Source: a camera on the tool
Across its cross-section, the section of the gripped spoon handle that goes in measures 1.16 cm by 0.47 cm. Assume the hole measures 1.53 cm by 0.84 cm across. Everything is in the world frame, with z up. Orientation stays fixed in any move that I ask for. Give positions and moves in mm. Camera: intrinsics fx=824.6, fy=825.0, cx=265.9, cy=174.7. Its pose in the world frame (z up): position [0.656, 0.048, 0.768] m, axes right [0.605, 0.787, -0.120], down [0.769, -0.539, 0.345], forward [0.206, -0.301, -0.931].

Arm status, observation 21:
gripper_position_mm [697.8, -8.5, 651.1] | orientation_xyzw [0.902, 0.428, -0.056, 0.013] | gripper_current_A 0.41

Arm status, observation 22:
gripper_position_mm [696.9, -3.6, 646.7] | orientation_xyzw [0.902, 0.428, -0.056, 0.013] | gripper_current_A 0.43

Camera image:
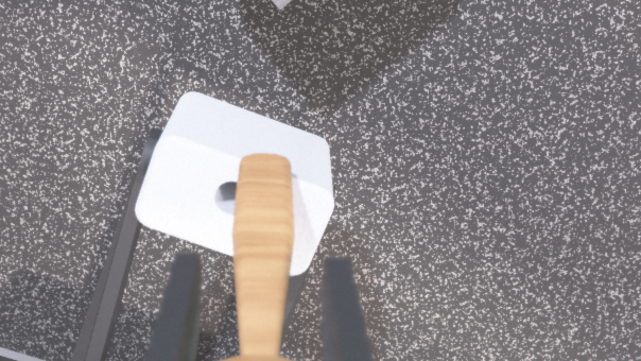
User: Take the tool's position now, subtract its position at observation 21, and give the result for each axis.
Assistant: [-0.9, 4.9, -4.4]
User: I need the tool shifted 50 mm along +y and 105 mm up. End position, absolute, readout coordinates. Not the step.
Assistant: [696.9, 46.4, 751.7]
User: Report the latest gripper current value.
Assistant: 0.43 A
